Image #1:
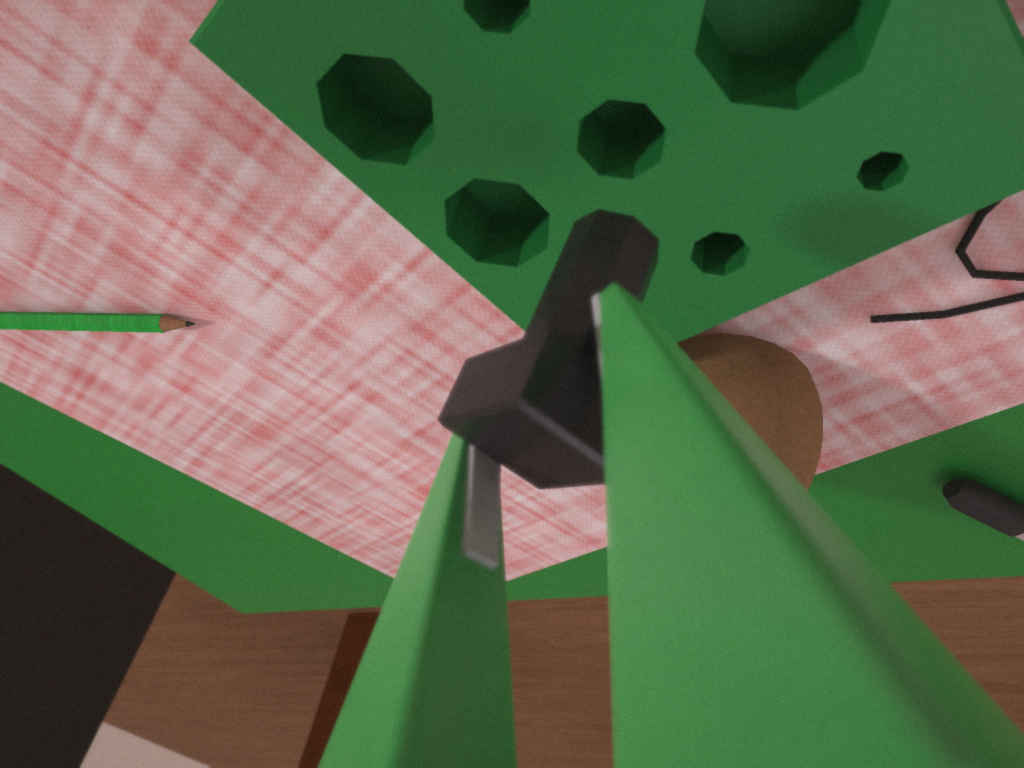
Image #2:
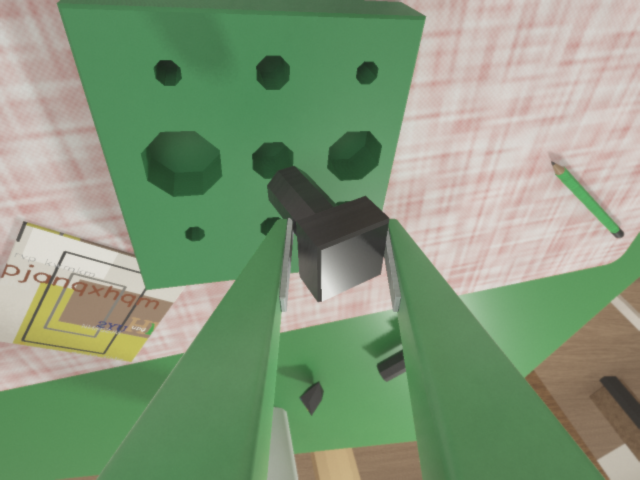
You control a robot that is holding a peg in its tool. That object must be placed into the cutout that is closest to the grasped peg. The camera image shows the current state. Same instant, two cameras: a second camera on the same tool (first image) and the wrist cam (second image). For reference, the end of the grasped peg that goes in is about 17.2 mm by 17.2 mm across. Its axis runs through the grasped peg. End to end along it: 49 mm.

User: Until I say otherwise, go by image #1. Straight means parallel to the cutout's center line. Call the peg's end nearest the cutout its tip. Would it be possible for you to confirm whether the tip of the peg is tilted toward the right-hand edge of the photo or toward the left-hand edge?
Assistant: It is tilted toward the right-hand edge.
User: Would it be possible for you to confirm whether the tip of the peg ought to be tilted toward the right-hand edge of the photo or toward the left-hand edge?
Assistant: It ought to be tilted toward the left-hand edge.
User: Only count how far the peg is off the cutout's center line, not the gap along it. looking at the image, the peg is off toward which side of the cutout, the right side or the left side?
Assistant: the right side
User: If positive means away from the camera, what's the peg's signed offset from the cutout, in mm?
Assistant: +4.5 mm
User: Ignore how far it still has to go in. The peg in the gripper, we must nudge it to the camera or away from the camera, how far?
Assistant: To the camera, 4.5 mm.
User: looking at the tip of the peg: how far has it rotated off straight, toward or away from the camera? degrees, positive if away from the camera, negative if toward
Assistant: -12°
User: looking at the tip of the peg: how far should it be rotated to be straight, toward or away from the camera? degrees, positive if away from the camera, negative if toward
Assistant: +12°
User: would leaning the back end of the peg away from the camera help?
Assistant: no
